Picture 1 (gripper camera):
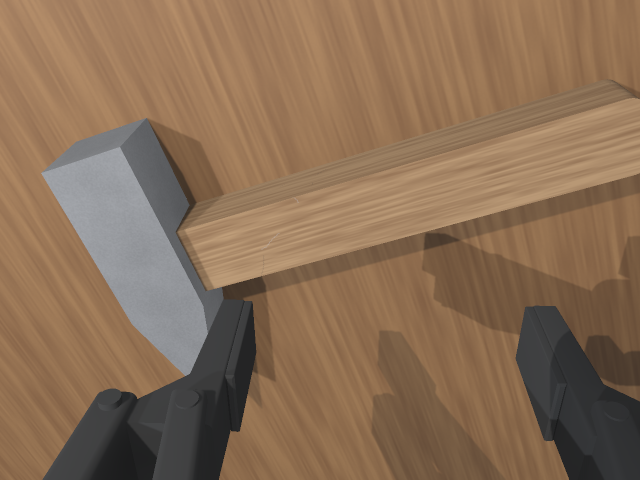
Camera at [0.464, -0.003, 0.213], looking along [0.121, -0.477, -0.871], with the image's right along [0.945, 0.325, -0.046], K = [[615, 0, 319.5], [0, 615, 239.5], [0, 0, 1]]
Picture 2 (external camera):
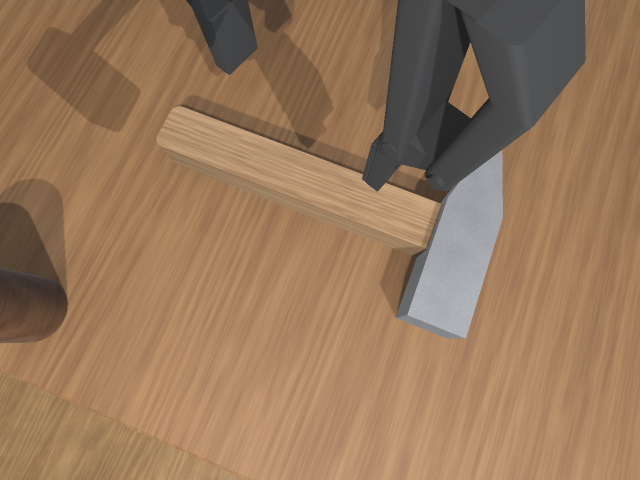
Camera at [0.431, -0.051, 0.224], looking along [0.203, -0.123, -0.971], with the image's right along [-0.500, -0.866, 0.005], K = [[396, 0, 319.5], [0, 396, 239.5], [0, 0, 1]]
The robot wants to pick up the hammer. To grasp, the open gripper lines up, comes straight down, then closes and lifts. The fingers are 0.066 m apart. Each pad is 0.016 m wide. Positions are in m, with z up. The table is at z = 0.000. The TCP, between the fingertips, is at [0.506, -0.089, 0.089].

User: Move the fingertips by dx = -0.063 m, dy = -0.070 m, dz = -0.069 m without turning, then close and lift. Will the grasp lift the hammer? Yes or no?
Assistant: Yes
